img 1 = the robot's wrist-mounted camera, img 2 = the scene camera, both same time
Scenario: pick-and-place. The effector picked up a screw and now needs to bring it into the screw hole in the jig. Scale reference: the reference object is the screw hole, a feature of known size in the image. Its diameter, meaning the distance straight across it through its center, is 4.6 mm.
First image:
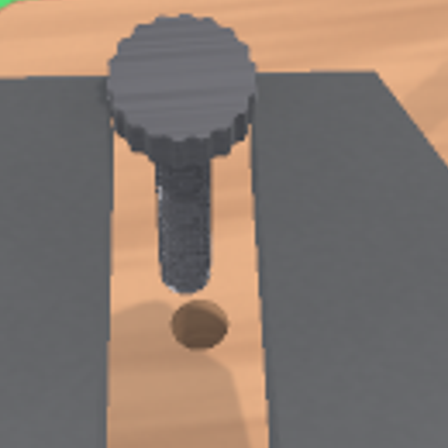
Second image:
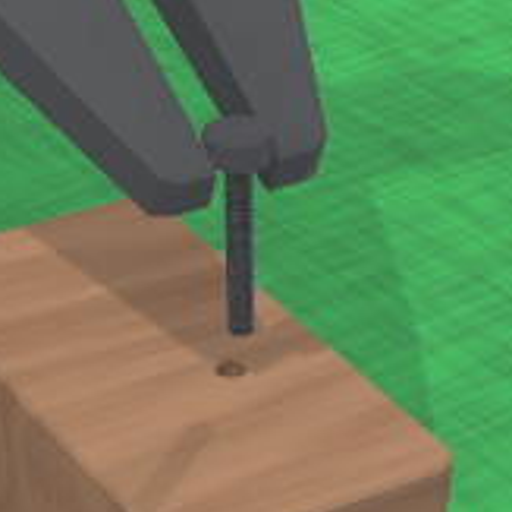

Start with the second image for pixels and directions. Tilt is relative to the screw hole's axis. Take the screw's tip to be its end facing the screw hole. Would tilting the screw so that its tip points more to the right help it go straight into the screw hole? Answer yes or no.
no
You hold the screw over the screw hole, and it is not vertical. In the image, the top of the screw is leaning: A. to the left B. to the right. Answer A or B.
A
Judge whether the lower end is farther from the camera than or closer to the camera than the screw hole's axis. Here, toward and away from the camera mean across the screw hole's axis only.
closer
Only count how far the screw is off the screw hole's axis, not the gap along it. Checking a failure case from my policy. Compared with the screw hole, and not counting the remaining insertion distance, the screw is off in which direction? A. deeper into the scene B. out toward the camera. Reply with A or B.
B
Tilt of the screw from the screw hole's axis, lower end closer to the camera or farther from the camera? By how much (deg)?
0.3° closer
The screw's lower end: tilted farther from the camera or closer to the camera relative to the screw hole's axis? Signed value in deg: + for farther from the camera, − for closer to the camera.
-0.3
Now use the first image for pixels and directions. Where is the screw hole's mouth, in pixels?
[199, 324]
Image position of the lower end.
[185, 273]
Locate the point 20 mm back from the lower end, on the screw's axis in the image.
[183, 152]
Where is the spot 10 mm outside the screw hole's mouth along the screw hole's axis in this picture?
[194, 270]
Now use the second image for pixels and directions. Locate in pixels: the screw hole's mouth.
[230, 369]
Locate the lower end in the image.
[241, 329]
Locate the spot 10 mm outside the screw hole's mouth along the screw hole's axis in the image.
[232, 308]
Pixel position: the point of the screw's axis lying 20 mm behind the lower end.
[238, 201]
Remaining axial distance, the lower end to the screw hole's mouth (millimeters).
7 mm
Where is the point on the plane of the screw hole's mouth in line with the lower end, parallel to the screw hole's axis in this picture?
[239, 372]
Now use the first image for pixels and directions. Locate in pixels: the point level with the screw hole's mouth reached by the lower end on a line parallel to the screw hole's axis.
[189, 311]
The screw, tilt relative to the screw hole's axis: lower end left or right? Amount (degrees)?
2.2° left
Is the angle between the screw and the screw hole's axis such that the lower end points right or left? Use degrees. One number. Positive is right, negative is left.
-2.2
